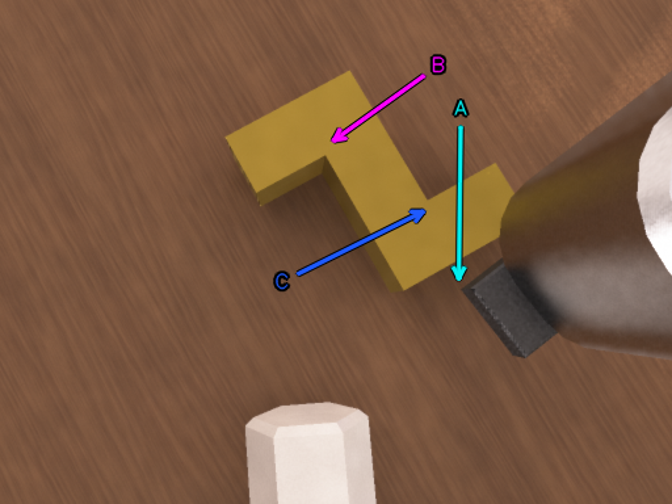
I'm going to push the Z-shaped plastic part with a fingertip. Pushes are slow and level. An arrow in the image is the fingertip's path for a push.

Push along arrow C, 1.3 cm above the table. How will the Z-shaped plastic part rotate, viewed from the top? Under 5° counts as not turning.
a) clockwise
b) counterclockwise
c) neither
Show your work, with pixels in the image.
The push goes from [298, 273] to [422, 211].
In the image, it goes mostly right.
The center of mass is at [370, 185].
The push's line passes below the center of mass.
Pushing right, below the center of mass, turns it counterclockwise.
Answer: b
